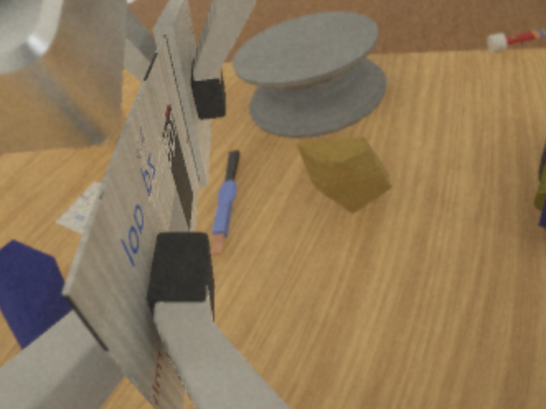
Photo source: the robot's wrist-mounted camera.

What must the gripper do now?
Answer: It's lined up and straight, so guide it straight in.

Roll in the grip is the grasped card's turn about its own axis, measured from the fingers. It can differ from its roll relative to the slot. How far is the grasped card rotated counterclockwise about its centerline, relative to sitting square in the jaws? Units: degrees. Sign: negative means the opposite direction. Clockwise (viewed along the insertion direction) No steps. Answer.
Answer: 6
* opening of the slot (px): (182, 116)
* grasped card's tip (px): (182, 116)
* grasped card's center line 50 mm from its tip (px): (161, 232)
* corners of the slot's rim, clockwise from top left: (162, 39), (167, 38), (199, 180), (196, 180)
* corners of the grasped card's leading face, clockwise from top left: (163, 40), (166, 40), (198, 179), (196, 179)
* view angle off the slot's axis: 31°
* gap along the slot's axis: 0 mm
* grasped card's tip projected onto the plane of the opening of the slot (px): (182, 116)
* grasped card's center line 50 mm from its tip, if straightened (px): (161, 232)
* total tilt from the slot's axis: 0°
